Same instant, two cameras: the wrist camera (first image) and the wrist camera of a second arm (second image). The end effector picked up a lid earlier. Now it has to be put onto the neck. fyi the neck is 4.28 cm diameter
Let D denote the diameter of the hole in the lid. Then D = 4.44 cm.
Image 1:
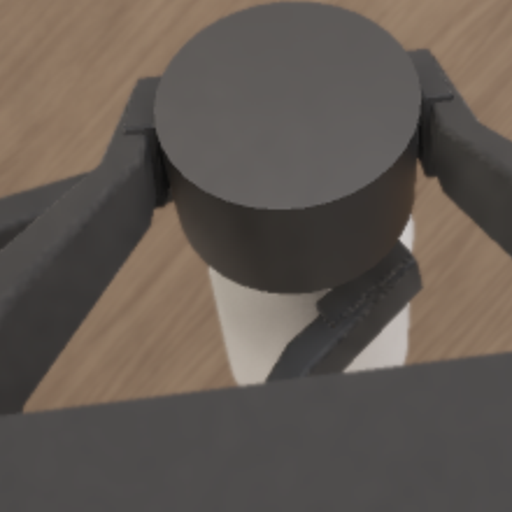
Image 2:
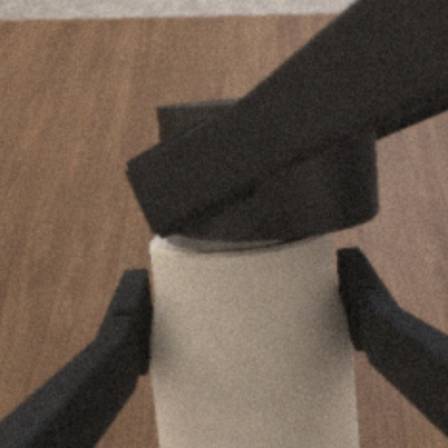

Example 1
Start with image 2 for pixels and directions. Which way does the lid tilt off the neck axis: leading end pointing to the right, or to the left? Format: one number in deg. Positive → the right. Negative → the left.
-1
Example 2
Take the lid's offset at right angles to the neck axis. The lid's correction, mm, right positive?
-8 mm
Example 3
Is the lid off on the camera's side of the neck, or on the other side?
the camera's side
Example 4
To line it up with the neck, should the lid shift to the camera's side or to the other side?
the other side
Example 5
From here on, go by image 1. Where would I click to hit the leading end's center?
x=295, y=180
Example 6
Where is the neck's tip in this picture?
x=302, y=150
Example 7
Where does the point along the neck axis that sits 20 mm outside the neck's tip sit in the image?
x=297, y=87
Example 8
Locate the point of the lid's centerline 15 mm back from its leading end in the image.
x=291, y=133
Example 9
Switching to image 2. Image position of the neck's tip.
x=239, y=230
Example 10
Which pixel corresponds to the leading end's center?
x=273, y=216
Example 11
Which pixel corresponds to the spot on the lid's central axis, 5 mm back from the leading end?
x=271, y=194
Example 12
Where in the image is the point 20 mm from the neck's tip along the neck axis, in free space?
x=231, y=148
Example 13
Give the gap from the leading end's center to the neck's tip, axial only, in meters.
0.004
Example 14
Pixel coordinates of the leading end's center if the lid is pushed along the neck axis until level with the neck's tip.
x=275, y=233
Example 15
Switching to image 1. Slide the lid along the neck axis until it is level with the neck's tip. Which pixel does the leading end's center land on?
x=297, y=192
